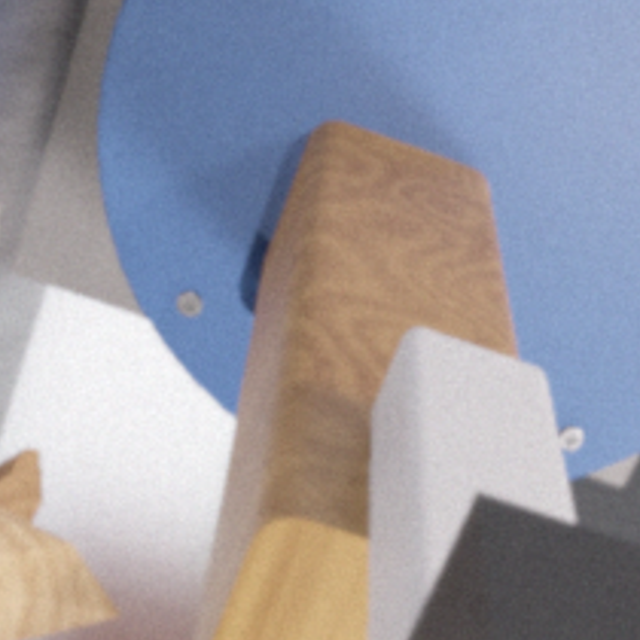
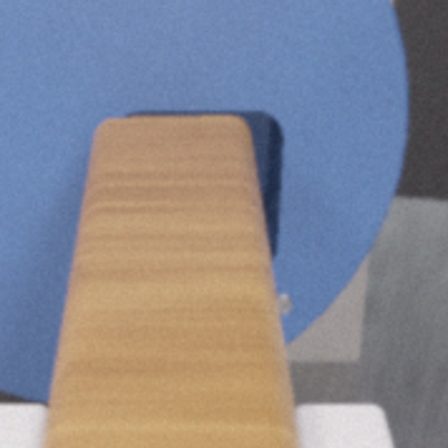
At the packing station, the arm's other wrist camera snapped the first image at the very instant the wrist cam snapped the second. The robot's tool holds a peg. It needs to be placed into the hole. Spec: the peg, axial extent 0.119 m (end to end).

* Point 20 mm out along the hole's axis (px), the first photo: (355,300)
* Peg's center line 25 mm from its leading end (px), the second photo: (171,244)
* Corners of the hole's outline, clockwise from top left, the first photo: (296,120), (493,193), (414,373), (228,308)
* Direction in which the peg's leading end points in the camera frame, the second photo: [0.08, -0.52, 0.85]
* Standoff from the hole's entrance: 2 mm
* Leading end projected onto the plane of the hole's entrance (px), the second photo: (171,190)
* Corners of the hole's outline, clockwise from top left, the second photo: (109,111), (285,109), (276,274), (111,274)

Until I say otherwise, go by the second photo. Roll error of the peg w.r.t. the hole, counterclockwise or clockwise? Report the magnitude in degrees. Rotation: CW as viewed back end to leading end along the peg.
1° counterclockwise

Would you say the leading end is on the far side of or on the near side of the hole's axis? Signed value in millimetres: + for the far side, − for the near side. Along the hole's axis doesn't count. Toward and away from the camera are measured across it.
-1

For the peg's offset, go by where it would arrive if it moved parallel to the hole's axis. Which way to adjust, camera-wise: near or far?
Far.
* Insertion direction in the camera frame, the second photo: [0.08, -0.52, 0.85]

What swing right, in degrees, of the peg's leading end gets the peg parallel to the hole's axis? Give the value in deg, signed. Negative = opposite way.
0
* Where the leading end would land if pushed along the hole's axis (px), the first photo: (374,228)
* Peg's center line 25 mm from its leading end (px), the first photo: (373,292)

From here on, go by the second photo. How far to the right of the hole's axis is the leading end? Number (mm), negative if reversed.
-4

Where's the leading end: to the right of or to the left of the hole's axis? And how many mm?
4 mm left
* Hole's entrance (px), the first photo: (357,252)
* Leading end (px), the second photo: (171,192)
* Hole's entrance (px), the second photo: (195,195)
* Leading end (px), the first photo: (374,231)
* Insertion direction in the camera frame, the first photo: [0.08, -0.52, 0.85]
